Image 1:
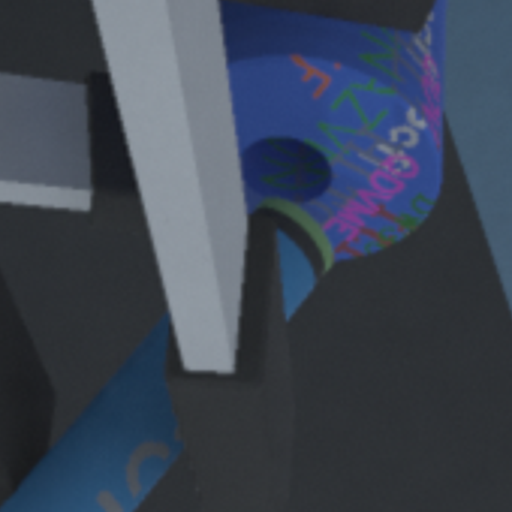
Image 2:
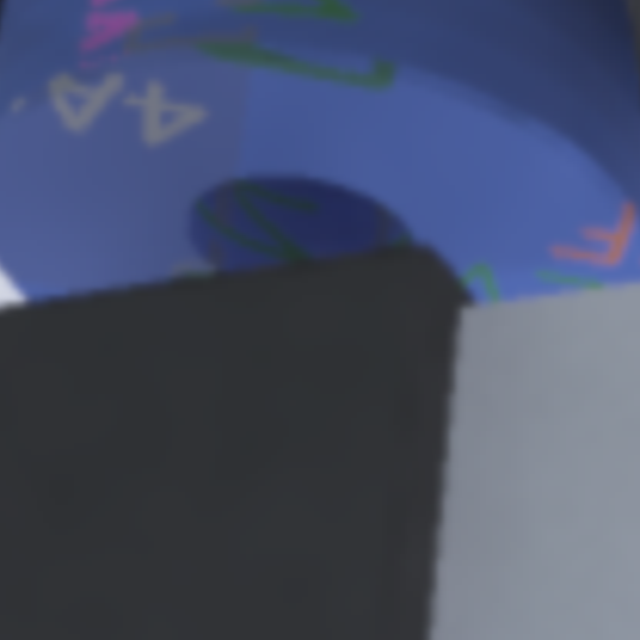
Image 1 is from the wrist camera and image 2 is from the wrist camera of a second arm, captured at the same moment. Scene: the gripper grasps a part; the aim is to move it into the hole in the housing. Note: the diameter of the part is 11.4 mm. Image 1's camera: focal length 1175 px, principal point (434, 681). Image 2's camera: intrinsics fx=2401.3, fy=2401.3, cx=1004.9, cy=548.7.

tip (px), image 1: (295, 234)
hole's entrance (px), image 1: (286, 171)
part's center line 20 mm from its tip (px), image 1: (203, 346)
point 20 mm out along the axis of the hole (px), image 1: (275, 306)
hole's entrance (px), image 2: (302, 240)
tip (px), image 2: (233, 368)
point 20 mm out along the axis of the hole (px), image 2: (258, 582)
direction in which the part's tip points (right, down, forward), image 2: [0.08, -0.54, 0.83]
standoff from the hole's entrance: 6.4 mm
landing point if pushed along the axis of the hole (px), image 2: (248, 265)
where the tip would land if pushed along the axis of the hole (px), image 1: (298, 193)

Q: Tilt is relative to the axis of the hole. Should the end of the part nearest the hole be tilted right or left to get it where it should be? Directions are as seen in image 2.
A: left

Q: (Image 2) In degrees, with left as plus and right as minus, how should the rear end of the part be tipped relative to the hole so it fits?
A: -15°

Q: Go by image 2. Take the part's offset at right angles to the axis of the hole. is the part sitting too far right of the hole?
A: no

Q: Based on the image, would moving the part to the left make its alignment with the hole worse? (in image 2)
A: Yes

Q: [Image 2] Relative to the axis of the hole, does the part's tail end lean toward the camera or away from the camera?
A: toward

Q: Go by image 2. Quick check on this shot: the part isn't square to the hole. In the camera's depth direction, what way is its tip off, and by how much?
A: Away from the camera, 27°

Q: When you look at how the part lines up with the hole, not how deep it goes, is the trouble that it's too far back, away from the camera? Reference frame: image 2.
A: Yes

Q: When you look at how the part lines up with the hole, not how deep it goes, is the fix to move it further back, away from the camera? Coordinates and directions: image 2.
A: No
